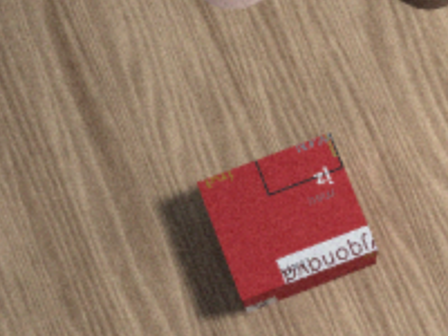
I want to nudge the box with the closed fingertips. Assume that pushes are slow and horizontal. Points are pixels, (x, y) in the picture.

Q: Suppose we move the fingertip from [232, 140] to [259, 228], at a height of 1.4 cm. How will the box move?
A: It slides, and turns counterclockwise by about 25° (seen from above).
